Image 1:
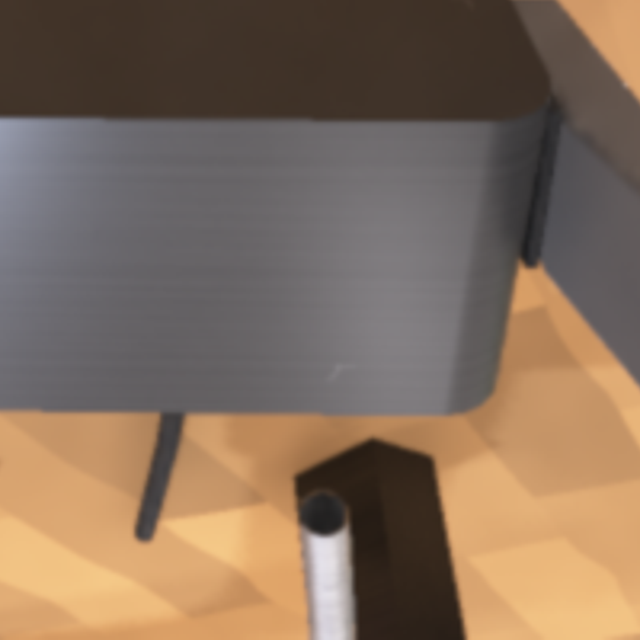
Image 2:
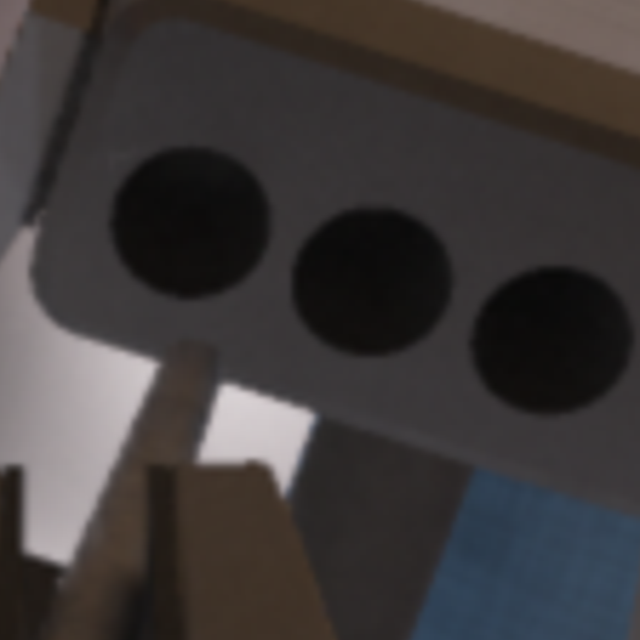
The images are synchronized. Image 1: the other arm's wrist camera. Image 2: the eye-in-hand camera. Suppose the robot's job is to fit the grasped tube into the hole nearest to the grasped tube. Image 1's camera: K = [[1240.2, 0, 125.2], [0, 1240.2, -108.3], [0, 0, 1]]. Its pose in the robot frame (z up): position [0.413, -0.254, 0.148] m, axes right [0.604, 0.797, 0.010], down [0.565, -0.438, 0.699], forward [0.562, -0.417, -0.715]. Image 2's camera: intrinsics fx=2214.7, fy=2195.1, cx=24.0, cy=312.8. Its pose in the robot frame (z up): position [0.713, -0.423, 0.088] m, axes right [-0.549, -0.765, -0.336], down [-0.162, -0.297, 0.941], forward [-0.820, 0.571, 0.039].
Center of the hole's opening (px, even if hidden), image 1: [351, 314]
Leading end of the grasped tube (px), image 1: [323, 513]
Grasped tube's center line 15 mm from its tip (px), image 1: [328, 586]
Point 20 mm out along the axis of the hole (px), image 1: [338, 440]
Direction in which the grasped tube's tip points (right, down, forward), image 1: [-0.12, -0.85, -0.51]
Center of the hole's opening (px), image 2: [190, 223]
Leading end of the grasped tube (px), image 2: [191, 371]
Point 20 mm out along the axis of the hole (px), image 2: [188, 290]
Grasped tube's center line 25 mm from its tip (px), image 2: [159, 455]
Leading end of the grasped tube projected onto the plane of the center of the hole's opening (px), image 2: [193, 273]
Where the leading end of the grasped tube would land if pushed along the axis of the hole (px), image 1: [340, 347]
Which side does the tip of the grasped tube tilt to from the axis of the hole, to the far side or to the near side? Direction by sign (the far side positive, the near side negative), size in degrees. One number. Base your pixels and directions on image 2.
6
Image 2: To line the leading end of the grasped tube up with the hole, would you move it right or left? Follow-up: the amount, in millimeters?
0.4 mm left
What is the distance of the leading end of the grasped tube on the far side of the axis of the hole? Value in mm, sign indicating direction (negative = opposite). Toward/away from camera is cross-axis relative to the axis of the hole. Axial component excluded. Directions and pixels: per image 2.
5.1
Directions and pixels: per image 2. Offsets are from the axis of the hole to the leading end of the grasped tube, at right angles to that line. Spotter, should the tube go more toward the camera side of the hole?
Yes
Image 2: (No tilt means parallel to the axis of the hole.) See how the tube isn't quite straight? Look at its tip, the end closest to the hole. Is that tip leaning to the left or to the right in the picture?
Right
